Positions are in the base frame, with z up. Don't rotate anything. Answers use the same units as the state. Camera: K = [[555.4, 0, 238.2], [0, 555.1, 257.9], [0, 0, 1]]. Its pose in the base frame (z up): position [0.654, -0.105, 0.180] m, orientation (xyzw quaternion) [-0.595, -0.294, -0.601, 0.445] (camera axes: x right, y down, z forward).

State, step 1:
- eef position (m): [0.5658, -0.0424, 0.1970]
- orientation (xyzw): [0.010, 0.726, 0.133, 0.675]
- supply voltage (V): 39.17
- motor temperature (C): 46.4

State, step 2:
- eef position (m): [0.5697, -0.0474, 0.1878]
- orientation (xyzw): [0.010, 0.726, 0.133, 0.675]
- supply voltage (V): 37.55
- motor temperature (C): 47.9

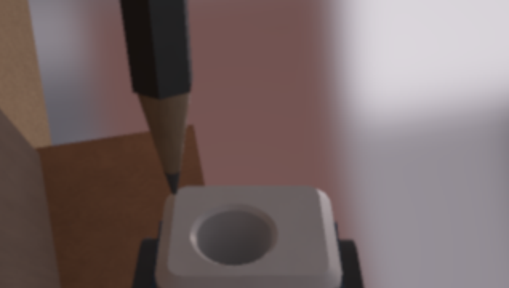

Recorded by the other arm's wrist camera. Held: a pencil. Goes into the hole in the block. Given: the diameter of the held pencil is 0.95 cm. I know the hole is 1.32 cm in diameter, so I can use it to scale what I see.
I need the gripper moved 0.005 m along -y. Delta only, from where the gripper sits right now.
[0.0000, -0.0050, 0.0000]
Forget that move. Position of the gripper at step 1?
[0.5658, -0.0424, 0.1970]
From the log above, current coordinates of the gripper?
[0.5697, -0.0474, 0.1878]
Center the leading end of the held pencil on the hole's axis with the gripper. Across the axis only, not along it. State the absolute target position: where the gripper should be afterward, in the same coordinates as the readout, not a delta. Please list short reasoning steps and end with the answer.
Now at [0.5697, -0.0474, 0.1878]
Move by [0.0024, -0.0056, 0.0089]
x: 0.5697 + 0.0024 = 0.5721
y: -0.0474 - 0.0056 = -0.0530
z: 0.1878 + 0.0089 = 0.1967
=> [0.5721, -0.0530, 0.1967]
